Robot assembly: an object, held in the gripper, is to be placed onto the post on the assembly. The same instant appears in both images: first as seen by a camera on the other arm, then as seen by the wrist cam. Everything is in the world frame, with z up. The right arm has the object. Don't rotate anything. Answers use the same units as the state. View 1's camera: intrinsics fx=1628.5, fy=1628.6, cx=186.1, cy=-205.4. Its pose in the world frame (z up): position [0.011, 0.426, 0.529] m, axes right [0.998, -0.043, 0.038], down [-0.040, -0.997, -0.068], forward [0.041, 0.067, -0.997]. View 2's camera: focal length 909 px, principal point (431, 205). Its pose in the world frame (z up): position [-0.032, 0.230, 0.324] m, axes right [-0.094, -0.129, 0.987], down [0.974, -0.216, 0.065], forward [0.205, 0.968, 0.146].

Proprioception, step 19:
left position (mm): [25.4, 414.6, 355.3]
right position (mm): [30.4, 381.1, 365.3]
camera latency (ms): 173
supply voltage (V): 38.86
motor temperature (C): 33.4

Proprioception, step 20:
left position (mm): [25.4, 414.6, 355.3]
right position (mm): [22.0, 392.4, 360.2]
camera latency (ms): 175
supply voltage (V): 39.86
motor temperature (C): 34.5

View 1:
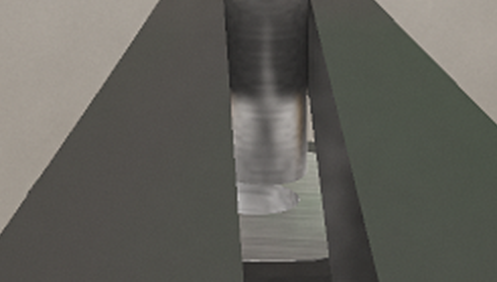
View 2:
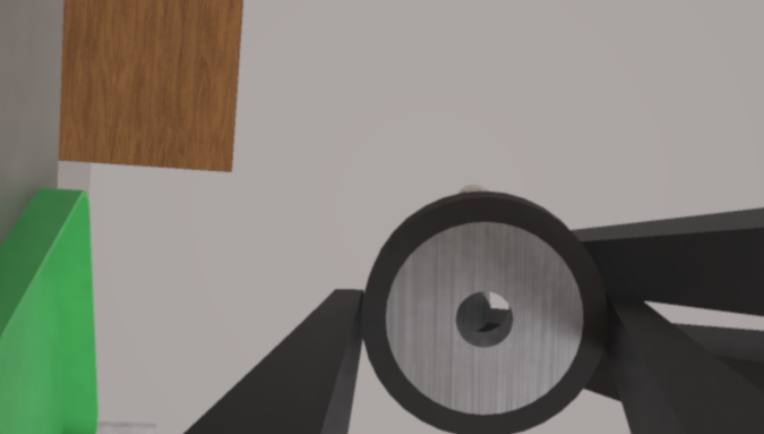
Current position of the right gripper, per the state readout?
[22.0, 392.4, 360.2]

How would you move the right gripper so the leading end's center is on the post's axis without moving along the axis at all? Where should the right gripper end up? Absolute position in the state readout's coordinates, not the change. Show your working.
Now at [22.0, 392.4, 360.2]
Move by [1.9, 0.4, -2.4]
x: 22.0 + 1.9 = 23.9
y: 392.4 + 0.4 = 392.8
z: 360.2 - 2.4 = 357.8
=> [23.9, 392.8, 357.8]

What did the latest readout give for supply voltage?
39.86 V
